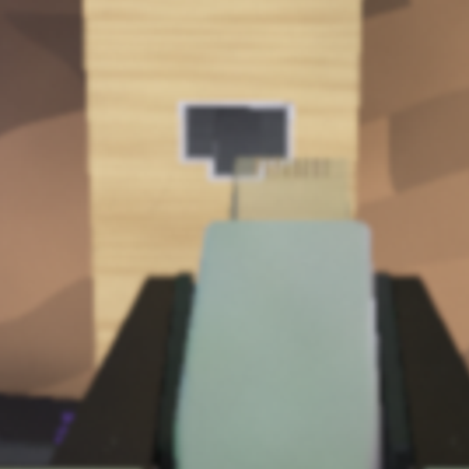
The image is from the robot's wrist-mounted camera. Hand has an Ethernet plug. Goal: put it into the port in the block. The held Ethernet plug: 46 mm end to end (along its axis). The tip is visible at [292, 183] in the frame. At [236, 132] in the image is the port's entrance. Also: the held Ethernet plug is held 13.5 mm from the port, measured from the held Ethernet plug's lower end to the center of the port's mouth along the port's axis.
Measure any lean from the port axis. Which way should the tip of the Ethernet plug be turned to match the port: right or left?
Left
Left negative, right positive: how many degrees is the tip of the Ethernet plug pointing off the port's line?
2°
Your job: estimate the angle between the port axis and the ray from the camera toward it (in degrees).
31
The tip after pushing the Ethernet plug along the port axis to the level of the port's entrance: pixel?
[292, 116]
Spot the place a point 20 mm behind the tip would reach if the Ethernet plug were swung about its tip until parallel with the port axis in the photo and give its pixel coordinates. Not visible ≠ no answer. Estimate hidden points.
[293, 308]
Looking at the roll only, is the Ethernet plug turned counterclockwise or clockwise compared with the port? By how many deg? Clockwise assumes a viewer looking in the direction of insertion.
2° counterclockwise
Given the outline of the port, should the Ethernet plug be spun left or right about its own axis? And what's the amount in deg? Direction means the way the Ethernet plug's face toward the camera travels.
2° right
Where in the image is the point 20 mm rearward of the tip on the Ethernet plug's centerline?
[286, 308]
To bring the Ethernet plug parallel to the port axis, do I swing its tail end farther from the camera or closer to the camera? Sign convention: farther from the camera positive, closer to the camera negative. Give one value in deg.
0
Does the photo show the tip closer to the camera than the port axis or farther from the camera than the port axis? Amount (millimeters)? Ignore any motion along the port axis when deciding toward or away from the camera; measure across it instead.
2.3 mm closer
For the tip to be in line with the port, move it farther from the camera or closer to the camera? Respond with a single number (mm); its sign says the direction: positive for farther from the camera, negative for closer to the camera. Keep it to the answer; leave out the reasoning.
2.3
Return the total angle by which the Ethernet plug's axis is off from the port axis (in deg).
2
